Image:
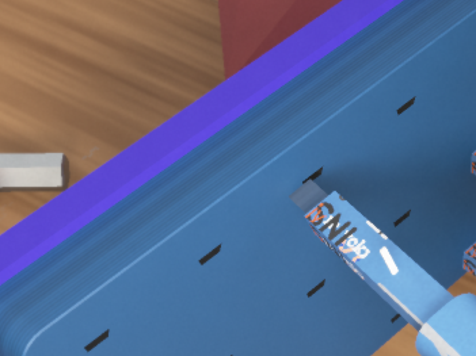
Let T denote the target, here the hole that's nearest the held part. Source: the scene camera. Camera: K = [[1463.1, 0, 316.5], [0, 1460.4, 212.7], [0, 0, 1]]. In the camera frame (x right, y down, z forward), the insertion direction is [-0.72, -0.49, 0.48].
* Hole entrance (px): [312, 177]
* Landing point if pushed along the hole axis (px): [297, 188]
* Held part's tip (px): [300, 190]
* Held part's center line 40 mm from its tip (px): [439, 317]
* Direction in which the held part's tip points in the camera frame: [-0.55, -0.51, 0.67]

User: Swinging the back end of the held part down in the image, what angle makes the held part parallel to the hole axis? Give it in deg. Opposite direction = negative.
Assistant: -6

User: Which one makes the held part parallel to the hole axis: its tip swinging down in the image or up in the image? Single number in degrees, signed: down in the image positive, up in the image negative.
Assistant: 6

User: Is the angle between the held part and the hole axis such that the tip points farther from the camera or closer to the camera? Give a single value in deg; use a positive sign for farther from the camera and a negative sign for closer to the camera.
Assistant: 13

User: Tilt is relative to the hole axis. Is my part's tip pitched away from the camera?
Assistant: Yes.
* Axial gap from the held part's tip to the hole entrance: 0.7 mm

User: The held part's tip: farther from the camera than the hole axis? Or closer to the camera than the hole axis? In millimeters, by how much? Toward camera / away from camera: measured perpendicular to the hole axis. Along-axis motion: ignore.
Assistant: Closer, 2.3 mm

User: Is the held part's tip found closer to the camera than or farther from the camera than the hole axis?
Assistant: Closer

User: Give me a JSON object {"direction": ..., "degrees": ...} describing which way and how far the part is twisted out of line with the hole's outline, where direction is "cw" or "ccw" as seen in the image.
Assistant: {"direction": "ccw", "degrees": 17}

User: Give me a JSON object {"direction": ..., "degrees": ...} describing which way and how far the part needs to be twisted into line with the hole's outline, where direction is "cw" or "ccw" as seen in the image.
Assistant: {"direction": "cw", "degrees": 17}
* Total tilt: 15°
